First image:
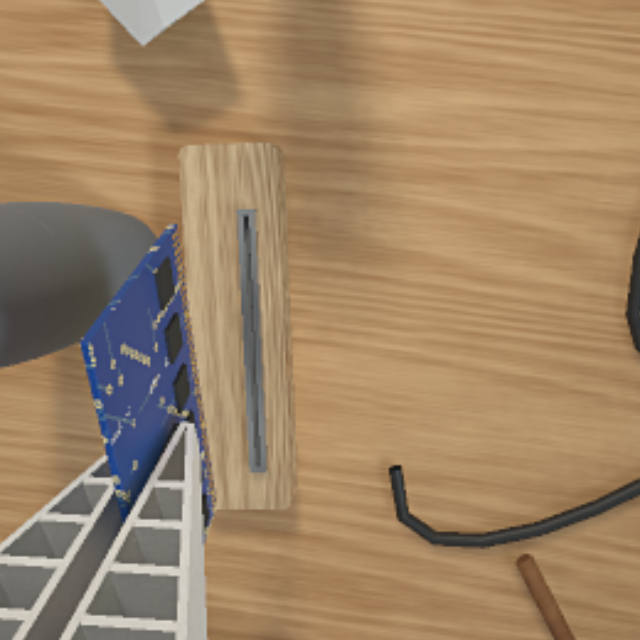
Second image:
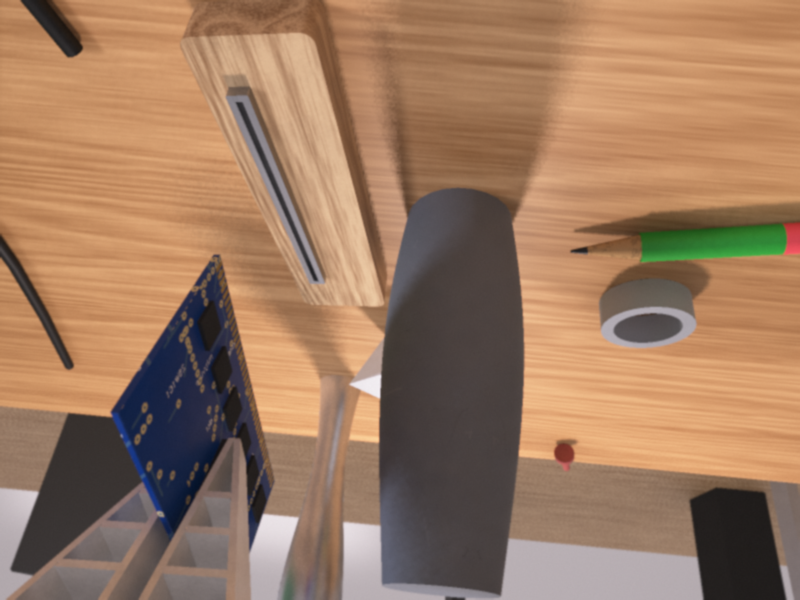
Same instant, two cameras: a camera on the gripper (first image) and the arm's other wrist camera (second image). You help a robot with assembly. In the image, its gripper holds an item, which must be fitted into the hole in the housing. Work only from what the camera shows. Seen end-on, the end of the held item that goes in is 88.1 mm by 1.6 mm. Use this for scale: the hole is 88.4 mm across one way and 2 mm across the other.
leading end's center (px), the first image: [196, 380]
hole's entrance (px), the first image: [251, 343]
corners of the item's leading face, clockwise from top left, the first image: [171, 231], [178, 231], [216, 498], [210, 498]
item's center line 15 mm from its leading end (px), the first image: [179, 418]
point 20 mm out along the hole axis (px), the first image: [236, 356]
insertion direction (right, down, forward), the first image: [0.07, -0.10, 0.99]
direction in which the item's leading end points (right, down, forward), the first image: [0.04, -0.46, 0.88]
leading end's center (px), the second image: [249, 385]
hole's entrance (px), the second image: [285, 209]
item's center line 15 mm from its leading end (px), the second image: [230, 427]
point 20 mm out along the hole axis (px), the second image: [273, 261]
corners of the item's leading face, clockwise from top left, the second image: [216, 261], [222, 261], [273, 476], [269, 475]
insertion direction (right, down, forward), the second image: [0.09, -0.87, 0.49]
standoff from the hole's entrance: 59.3 mm
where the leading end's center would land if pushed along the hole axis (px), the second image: [287, 215]
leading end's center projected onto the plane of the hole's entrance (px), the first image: [251, 334]
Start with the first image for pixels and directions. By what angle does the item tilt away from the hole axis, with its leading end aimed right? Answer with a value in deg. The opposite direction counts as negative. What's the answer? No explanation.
-1.2
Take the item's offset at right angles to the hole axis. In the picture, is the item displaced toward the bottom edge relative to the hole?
No
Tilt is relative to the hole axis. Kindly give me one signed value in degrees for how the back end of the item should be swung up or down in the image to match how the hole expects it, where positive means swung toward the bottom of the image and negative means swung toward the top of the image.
-21.8°
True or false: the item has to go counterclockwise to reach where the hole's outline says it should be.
True.
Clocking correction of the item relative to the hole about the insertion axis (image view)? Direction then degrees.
CCW 2.9 deg
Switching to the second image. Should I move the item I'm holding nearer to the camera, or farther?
I should move it nearer.
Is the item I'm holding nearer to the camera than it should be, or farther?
It's farther than it should be.
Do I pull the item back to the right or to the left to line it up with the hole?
left
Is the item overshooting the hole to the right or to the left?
right
